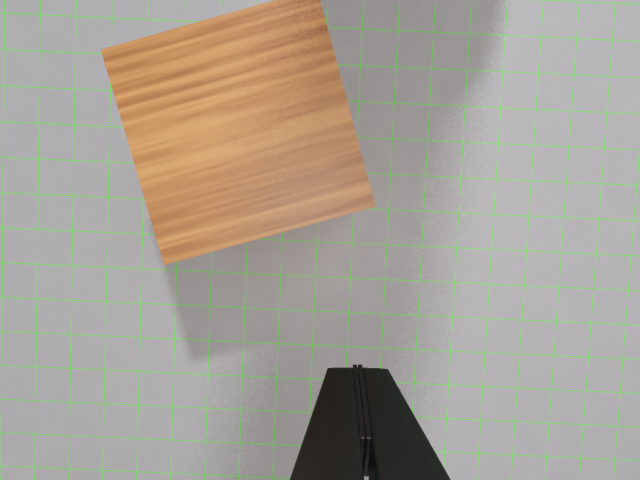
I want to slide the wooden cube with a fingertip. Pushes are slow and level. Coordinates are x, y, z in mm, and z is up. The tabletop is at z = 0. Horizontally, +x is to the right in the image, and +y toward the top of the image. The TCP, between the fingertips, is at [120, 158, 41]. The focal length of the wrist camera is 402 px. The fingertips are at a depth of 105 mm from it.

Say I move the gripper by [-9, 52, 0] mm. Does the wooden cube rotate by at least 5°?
Yes.

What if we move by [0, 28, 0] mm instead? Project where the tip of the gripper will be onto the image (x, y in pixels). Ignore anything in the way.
[356, 276]

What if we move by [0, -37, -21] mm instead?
[350, 470]

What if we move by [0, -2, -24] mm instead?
[349, 356]
